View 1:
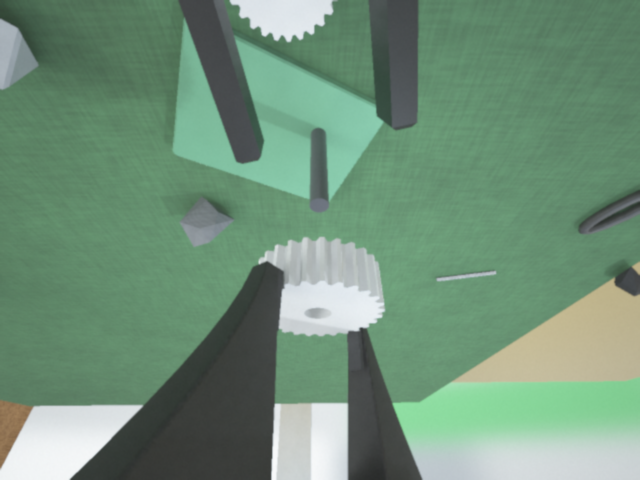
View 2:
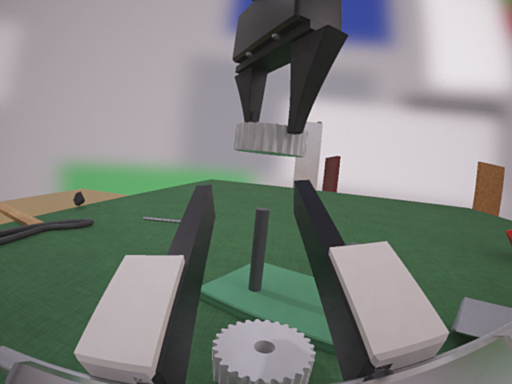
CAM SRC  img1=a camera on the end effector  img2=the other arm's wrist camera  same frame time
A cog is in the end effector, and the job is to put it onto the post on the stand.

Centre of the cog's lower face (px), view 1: x=318, y=273
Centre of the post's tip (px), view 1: x=319, y=205
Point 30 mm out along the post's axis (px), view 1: x=319, y=264
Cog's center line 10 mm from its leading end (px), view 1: x=317, y=299
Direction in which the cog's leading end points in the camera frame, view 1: [0.00, -0.80, 0.61]
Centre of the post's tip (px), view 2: x=262, y=209
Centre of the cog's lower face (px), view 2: x=269, y=153
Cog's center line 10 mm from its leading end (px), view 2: x=271, y=136
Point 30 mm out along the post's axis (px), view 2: x=267, y=159
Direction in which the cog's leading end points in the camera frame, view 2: [-0.10, 0.99, 0.10]
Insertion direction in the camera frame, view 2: [-0.09, 0.99, 0.12]
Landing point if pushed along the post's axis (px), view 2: x=264, y=209
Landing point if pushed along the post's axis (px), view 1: x=317, y=206
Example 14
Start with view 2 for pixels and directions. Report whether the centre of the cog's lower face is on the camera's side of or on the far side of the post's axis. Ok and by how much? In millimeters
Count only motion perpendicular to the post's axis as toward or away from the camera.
0.5 mm to the far side
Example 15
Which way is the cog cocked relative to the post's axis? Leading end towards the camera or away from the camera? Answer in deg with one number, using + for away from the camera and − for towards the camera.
-1
